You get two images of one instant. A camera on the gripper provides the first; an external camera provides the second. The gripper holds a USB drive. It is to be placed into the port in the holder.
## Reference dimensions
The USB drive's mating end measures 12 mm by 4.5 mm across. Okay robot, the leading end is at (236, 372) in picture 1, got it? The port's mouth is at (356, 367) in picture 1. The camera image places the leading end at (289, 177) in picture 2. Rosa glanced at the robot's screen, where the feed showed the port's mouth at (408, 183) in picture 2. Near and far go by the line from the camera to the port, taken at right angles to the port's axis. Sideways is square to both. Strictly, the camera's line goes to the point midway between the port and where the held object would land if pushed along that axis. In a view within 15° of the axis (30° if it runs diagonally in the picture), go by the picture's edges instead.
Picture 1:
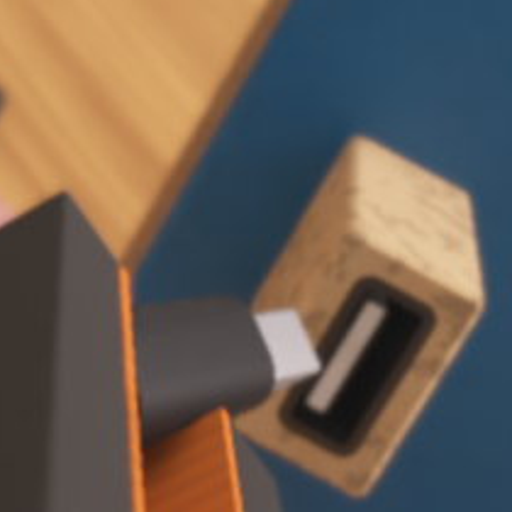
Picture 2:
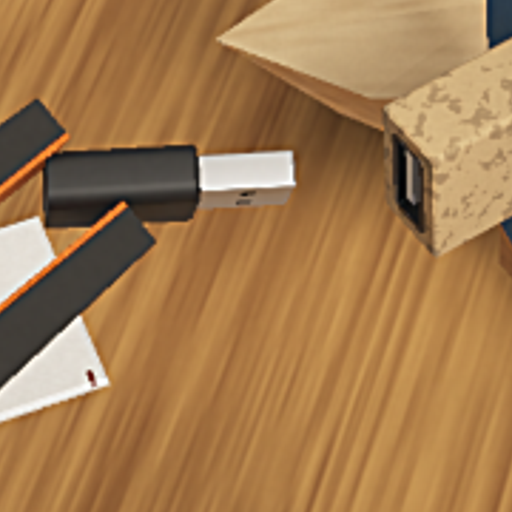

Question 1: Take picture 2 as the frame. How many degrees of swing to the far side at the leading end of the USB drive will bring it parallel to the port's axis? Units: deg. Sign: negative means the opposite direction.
12
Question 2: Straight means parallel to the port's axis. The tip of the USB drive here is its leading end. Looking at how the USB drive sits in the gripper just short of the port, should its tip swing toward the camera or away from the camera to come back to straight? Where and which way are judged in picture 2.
Its tip should swing 12° away from the camera.
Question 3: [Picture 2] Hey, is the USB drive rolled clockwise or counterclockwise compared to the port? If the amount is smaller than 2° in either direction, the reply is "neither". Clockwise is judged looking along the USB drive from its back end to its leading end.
clockwise
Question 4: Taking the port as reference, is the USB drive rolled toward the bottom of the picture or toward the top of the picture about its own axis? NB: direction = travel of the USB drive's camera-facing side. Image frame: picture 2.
down
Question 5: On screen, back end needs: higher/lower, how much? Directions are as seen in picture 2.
Lower, 25°
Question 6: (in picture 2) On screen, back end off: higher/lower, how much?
Higher, 25°
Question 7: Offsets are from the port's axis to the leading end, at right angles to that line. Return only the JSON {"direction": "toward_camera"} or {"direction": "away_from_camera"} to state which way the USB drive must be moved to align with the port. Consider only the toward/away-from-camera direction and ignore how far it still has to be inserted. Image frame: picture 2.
{"direction": "toward_camera"}
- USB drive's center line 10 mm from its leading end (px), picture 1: (172, 386)
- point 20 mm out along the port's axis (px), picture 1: (353, 500)
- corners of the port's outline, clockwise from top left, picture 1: (367, 285), (426, 317), (344, 448), (287, 416)
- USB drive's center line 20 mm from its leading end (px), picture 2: (130, 186)
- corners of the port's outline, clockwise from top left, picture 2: (396, 138), (418, 163), (420, 228), (398, 203)
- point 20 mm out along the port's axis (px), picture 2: (274, 256)
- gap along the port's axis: 12 mm
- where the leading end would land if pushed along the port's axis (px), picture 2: (366, 136)
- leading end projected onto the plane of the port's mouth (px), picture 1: (247, 305)
